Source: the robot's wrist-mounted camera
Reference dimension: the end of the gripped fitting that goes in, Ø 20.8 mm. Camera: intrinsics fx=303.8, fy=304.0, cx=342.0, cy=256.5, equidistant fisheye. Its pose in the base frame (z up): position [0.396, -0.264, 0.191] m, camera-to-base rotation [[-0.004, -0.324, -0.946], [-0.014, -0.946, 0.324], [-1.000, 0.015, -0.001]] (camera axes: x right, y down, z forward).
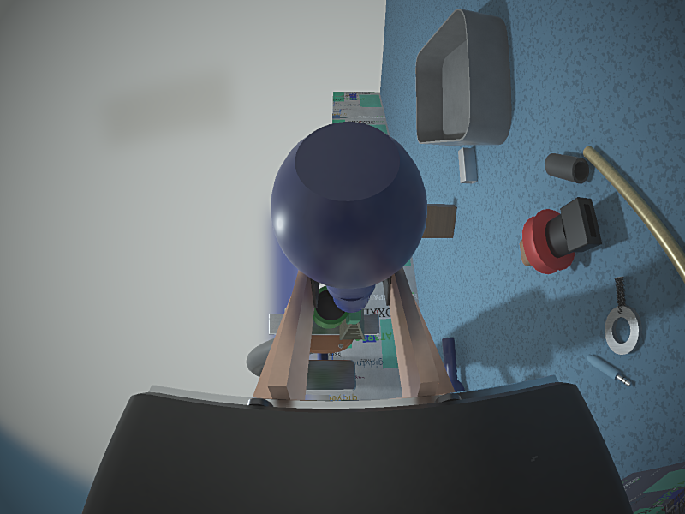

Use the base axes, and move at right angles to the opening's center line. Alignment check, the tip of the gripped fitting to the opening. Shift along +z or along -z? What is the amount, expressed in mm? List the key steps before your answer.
Move right ≈ -9.7 mm, along [-0.10, -0.01, -1.00]
Move down in the image ≈ 0.2 mm, along [0.00, -1.00, 0.01]
z: -9.7 × -1.0 + 0.2 × 0.01 = 9.7 mm
So: 9.7 mm +z
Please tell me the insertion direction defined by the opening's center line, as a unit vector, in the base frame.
[-1.00, 0.00, 0.10]
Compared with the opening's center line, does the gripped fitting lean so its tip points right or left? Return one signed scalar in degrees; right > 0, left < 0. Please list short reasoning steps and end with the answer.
Tip at (351, 294)
50 mm back along its center line: (350, 263)
If it were straight, that would be at (366, 269)
The difference has a component of 15.8 px left
At about 2.45 px/mm, that's 15.8 / 2.45 = 6.4 mm
Its rear end leans asin(6.4 / 50) = 7° that way, so its tip points right
So: 7
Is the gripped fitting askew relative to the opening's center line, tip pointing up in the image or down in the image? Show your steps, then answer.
Tip at (351, 294)
50 mm back along its center line: (350, 263)
If it were straight, that would be at (366, 269)
The difference has a component of 5.4 px up in the image
At about 2.37 px/mm, that's 5.4 / 2.37 = 2.3 mm
Its rear end leans asin(2.3 / 50) = 3° that way, so its tip points down in the image
So: Down
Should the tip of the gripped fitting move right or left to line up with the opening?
Left
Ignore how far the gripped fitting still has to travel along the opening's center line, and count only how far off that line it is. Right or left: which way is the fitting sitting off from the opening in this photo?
right
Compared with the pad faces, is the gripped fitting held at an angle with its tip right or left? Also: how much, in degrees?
0°
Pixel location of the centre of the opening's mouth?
(330, 304)
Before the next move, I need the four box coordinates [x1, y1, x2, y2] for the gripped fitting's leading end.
[333, 278, 368, 311]
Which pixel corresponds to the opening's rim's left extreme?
(314, 304)
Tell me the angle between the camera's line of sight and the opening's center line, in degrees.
11
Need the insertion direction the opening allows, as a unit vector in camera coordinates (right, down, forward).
[-0.09, 0.32, 0.94]
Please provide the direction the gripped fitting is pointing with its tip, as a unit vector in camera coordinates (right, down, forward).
[0.03, 0.37, 0.93]
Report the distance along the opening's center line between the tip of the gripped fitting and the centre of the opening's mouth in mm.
Can't tell exactly when looking along the axis: roughly 26 to 47 mm. A side view would settle it.
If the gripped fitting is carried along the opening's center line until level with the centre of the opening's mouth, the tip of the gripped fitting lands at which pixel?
(345, 304)
